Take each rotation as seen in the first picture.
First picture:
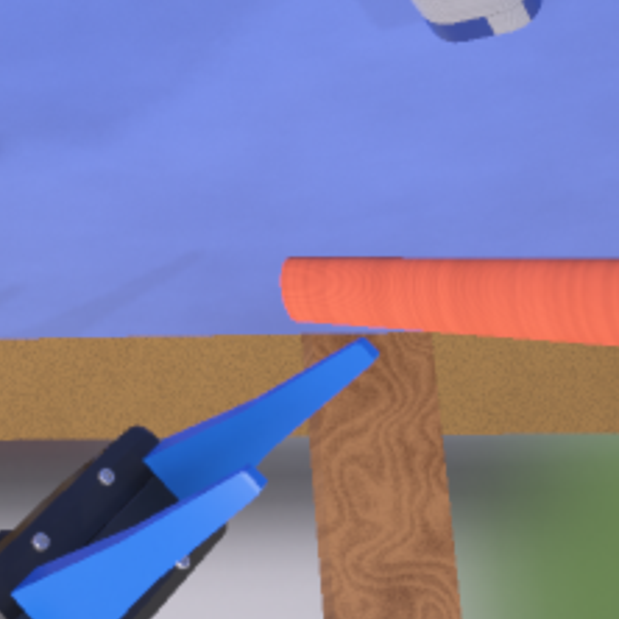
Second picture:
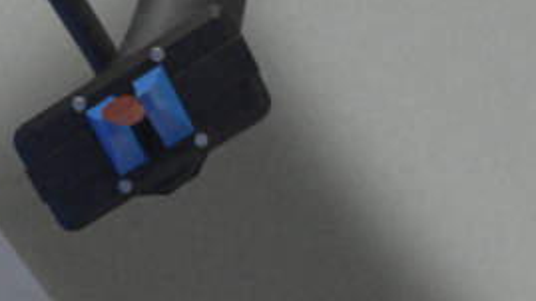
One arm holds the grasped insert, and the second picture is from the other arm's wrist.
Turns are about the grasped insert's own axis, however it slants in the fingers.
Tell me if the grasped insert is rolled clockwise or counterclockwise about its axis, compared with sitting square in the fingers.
counterclockwise

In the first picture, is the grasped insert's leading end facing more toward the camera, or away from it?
away

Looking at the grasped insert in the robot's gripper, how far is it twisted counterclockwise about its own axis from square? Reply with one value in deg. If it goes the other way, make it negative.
6.7
